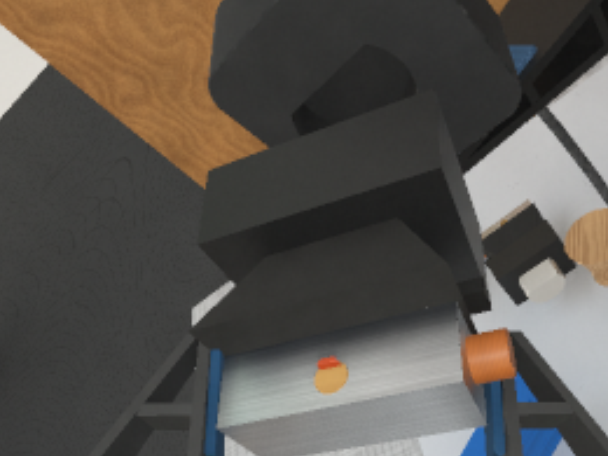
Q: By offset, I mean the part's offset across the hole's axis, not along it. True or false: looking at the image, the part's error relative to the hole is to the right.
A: False
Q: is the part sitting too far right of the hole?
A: no
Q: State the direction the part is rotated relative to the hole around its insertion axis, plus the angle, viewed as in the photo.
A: clockwise, 20°
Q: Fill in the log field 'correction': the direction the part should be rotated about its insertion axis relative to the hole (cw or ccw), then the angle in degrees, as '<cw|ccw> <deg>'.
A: ccw 20
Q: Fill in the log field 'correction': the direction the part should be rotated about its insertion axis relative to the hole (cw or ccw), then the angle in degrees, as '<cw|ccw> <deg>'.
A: ccw 20
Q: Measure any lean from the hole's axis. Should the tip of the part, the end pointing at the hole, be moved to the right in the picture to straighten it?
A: No
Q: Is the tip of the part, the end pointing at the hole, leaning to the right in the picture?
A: Yes
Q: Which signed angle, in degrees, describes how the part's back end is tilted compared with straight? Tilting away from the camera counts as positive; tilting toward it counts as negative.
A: +3°
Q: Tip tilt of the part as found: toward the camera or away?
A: As found, the tip is tilted 3° toward the camera.
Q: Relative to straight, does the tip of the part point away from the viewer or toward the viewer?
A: toward
